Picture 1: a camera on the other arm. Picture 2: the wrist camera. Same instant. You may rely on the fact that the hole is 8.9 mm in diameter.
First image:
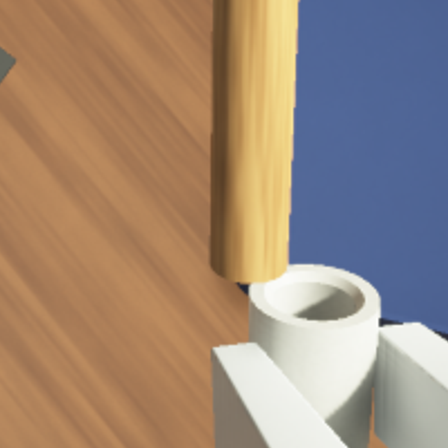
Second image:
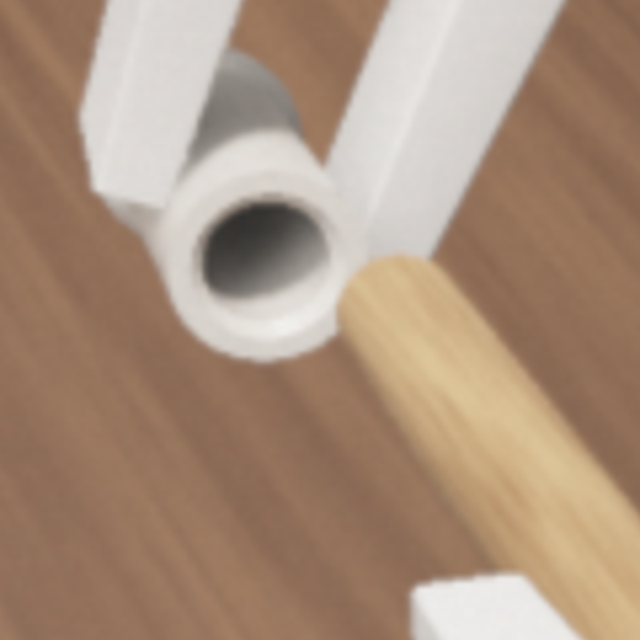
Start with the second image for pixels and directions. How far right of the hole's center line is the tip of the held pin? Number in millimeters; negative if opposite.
7.7
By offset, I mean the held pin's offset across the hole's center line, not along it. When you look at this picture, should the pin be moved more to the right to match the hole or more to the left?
left
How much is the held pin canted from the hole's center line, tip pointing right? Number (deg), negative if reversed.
0
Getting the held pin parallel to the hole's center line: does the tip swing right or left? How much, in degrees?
0 deg
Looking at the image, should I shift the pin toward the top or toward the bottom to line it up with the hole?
Shift it toward the top of the image.
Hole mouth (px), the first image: (313, 295)
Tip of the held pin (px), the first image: (248, 264)
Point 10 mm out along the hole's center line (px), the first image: (317, 216)
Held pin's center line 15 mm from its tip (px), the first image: (251, 140)
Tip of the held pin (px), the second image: (397, 311)
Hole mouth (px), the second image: (268, 266)
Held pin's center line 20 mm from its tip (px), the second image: (476, 422)
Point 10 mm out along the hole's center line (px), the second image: (297, 313)
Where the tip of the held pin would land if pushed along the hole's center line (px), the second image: (379, 286)
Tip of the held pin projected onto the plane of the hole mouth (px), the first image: (247, 305)
